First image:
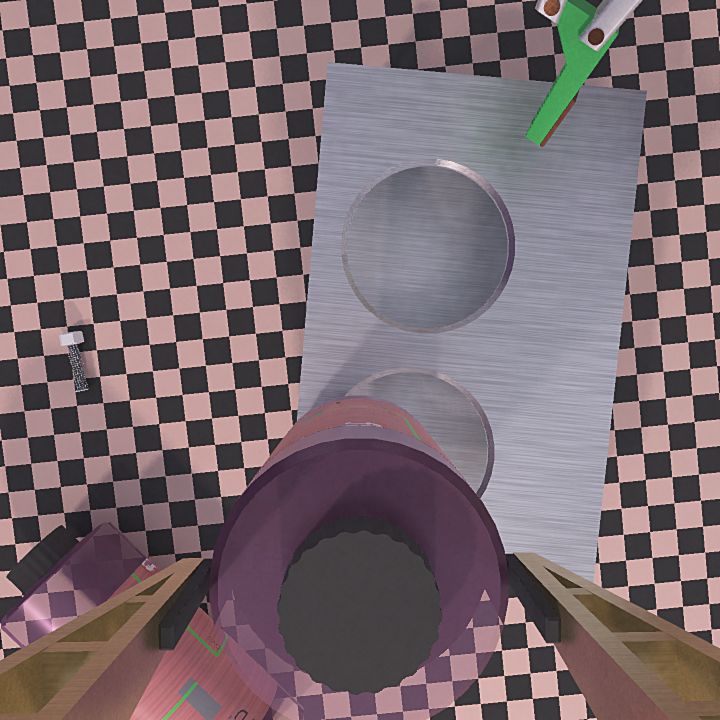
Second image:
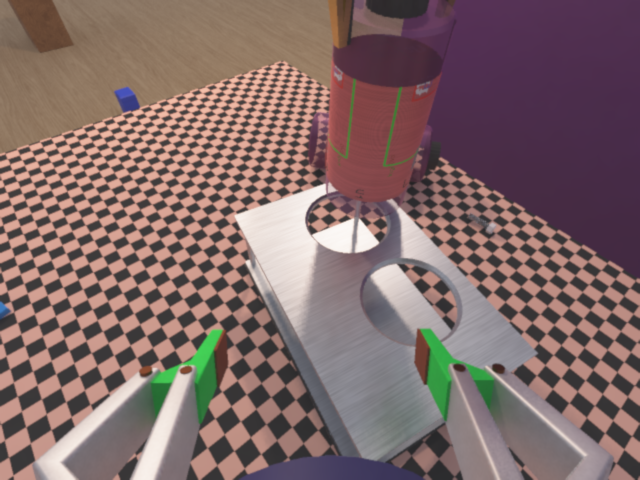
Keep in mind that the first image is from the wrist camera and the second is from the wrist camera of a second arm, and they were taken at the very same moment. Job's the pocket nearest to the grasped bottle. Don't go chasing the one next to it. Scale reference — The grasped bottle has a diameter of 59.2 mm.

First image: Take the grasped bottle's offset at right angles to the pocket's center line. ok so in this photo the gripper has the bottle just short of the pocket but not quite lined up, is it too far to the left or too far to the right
too far to the left
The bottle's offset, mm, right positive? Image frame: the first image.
-19.1 mm
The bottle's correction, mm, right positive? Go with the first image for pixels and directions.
19.1 mm
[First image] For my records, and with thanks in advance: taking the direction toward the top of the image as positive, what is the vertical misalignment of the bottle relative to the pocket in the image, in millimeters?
-6.3 mm
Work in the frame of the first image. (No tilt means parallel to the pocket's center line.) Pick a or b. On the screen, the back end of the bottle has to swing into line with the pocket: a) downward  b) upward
a
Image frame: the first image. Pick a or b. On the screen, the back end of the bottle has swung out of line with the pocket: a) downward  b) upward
b
